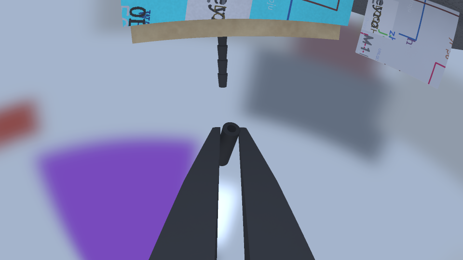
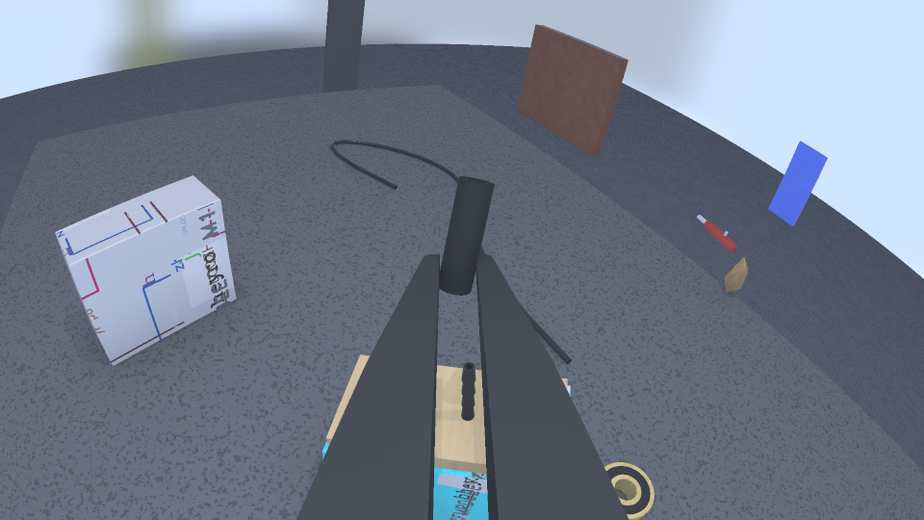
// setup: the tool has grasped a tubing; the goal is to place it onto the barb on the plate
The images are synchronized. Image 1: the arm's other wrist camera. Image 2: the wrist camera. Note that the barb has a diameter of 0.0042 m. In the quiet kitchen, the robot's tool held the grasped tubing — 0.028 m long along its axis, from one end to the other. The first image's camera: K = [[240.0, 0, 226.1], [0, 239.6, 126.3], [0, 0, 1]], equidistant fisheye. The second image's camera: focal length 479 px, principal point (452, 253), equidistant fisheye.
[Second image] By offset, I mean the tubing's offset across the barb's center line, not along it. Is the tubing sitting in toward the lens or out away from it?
out
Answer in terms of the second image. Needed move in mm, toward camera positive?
5 mm
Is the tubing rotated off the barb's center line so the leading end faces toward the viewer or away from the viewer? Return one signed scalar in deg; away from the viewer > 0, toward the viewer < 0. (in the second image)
-19
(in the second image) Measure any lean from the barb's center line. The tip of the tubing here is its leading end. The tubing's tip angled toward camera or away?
toward
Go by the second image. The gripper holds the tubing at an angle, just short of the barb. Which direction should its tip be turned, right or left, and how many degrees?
Right, 11 degrees
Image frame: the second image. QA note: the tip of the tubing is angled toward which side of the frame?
Left
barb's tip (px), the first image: (222, 86)
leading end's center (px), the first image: (231, 128)
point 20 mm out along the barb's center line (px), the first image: (223, 126)
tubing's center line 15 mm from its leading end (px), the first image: (225, 146)
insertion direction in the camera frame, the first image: [0.00, -0.86, -0.51]
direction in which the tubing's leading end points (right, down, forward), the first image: [0.20, -0.64, -0.74]
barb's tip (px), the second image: (469, 366)
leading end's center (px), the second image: (454, 288)
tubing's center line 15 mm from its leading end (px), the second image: (465, 233)
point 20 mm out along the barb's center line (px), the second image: (470, 314)
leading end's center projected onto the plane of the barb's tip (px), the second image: (454, 352)
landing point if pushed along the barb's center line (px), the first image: (232, 82)
